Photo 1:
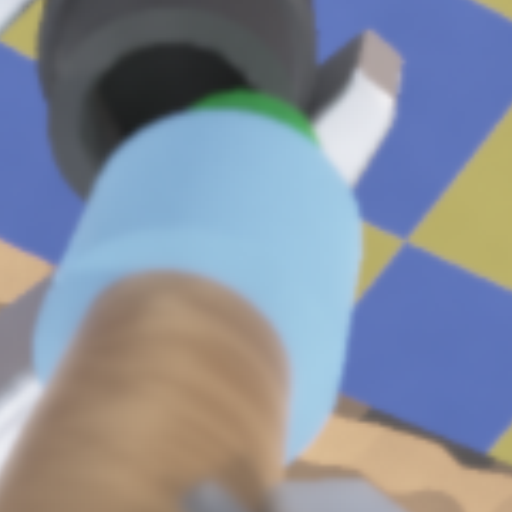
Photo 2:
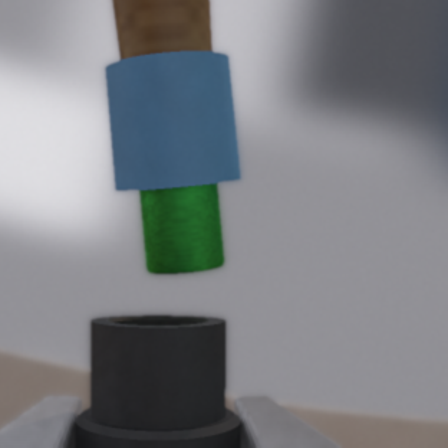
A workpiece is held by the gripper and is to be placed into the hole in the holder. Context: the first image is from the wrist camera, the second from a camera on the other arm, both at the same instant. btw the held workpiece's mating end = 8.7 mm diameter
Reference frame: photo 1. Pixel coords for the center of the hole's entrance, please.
x=173, y=124
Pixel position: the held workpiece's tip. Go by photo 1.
x=245, y=162
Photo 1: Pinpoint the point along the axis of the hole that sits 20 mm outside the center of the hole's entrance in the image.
x=164, y=283
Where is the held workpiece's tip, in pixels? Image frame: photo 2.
x=185, y=269
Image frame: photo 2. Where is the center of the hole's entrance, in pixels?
x=158, y=320
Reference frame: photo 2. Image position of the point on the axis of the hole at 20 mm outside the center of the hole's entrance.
x=158, y=131
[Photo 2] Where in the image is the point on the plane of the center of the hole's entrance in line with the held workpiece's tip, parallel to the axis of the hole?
x=185, y=317
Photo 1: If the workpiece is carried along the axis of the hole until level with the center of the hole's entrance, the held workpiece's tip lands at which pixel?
x=244, y=124
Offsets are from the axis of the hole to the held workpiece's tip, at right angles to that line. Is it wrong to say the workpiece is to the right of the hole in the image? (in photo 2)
No
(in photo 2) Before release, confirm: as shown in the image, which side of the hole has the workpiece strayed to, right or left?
Right
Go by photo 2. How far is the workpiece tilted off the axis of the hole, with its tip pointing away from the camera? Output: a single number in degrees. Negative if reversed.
5
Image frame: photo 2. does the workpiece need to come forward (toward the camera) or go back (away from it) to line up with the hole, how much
forward, 2.8 mm
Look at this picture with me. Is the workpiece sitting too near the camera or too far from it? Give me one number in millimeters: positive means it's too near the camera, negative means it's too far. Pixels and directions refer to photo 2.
-2.8 mm
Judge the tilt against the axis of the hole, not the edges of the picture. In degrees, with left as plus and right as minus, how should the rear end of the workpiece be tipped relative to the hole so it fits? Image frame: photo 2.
-5°
